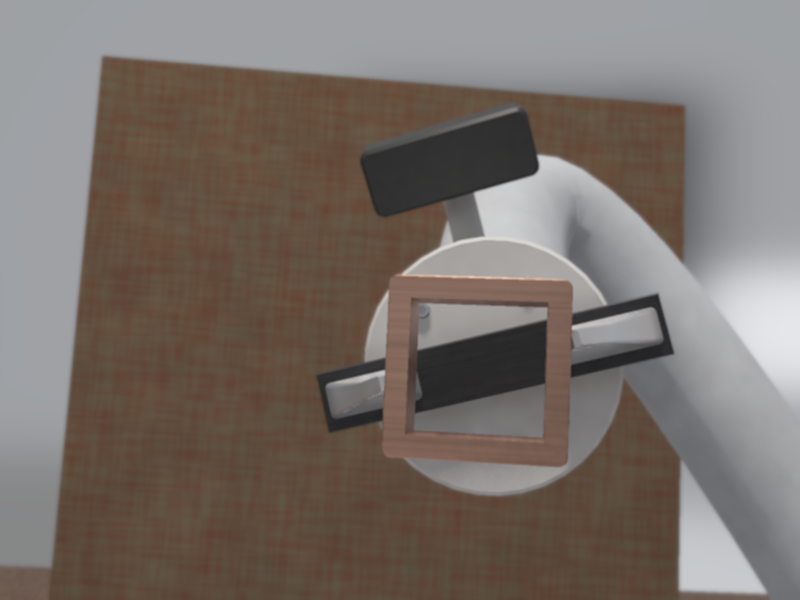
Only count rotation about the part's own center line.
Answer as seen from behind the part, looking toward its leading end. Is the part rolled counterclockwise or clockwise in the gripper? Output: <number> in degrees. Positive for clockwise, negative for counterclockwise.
-16
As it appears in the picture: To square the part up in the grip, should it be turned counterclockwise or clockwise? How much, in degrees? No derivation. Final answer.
16° counterclockwise
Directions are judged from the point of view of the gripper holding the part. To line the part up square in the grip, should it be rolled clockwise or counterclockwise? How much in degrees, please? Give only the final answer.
16° clockwise
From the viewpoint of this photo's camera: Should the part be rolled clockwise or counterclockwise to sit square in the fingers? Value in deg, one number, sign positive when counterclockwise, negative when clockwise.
16
